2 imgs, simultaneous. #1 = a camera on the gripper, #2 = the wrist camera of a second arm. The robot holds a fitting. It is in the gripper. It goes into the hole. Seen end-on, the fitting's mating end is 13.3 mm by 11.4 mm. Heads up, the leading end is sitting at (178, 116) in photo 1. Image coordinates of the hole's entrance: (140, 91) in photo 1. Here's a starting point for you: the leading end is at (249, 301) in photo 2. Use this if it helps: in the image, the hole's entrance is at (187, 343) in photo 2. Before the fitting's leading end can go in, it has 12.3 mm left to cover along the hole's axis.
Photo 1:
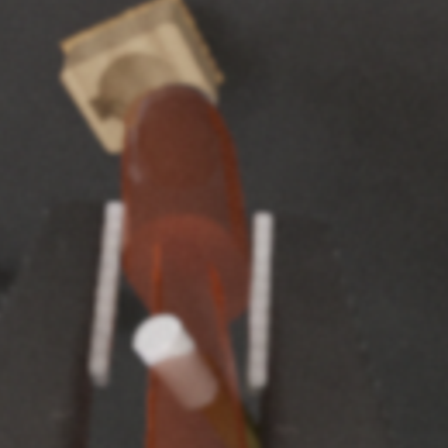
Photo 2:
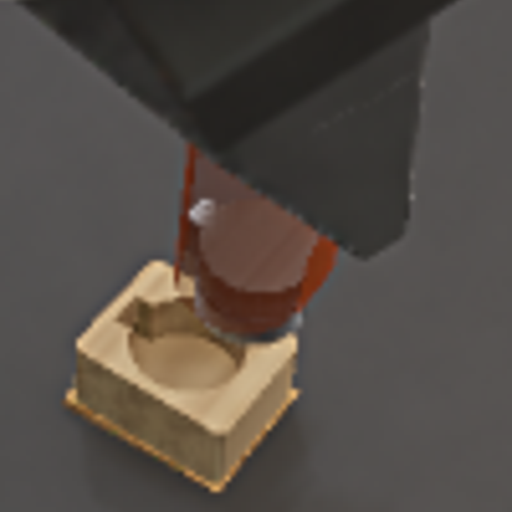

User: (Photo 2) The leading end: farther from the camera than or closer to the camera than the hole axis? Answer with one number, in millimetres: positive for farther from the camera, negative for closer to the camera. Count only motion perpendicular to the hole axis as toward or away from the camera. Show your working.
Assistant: Photo 2: leading end at (249, 301), hole at (187, 343)
Photo 1: leading end at (178, 116), hole at (140, 91)
Let g be the gap along the axis, d the offset away from photo 2's camera, and s the offset to the right in photo 2
s ≈ 5.8 mm
In photo 2 it looks 4.9 mm out along the axis: 0.62 g + 0.78 d - 0.02 s = 4.9
In photo 1 it looks 2.7 mm out along the axis: 0.48 g - 0.41 d - 0.78 s = 2.7
Solving: g = 12.2 mm, d = -3.3 mm
So: -3.3
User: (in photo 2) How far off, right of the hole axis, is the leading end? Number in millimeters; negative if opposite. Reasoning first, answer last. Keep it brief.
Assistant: Leading end at (249, 301), hole at (187, 343)
Gap along the axis ≈ 12.3 mm
Pushed straight in, it lands at (239, 376)
Its miss has a component of 55.0 px right
Scale that way ≈ 9.44 px/mm
Offset = 55.0 / 9.44 = 5.8 mm
So: +5.8
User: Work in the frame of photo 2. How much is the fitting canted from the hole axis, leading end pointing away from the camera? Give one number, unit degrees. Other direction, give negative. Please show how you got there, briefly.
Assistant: If it were straight, the fitting would be seen about 40° from end-on
It's seen about 36° from end-on
Its tail end leans 40 - 36 = 4° closer to the camera, so its leading end points farther from the camera
So: +4
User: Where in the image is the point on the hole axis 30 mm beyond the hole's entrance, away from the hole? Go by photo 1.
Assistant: (127, 204)
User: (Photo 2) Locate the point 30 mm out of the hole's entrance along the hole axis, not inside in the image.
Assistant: (208, 148)
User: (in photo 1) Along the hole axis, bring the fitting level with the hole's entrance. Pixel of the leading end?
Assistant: (180, 74)
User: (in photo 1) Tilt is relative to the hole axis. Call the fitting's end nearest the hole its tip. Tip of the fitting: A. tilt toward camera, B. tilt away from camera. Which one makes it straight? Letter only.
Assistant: B
